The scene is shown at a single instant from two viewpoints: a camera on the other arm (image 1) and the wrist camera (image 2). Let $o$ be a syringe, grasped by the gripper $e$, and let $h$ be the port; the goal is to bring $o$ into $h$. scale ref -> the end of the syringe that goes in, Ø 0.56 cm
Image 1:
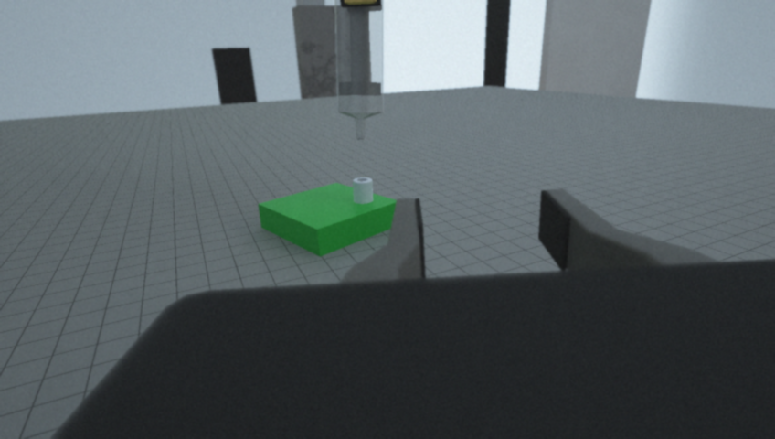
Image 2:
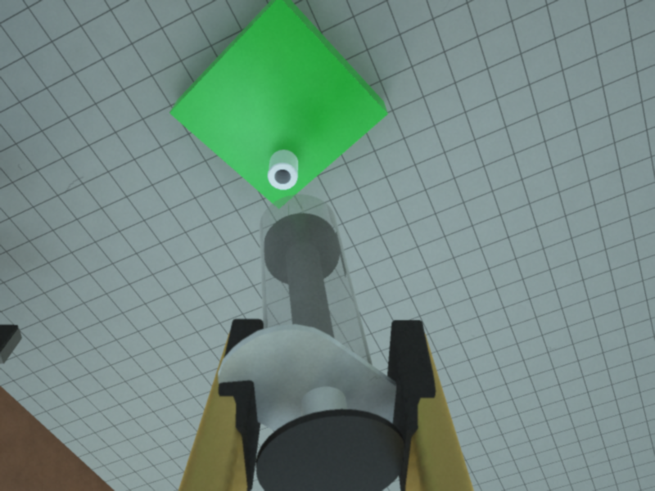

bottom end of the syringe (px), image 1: (360, 139)
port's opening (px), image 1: (362, 179)
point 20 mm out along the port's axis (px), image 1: (360, 142)
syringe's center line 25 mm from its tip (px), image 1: (360, 89)
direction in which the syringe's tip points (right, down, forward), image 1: [-0.01, 0.97, 0.26]
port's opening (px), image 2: (282, 176)
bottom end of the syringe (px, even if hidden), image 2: (295, 205)
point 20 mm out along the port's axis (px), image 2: (279, 203)
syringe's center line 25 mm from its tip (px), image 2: (301, 249)
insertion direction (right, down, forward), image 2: [-0.02, -0.53, 0.85]
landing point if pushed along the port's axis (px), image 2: (296, 176)
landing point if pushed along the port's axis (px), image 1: (362, 177)
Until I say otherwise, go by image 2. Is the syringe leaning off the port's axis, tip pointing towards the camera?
yes
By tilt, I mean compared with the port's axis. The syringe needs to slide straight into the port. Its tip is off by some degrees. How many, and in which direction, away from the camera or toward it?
2 degrees, toward the camera.
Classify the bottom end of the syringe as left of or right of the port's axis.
right
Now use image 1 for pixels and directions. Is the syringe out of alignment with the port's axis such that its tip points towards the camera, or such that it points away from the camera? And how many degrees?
5° towards
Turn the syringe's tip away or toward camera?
away
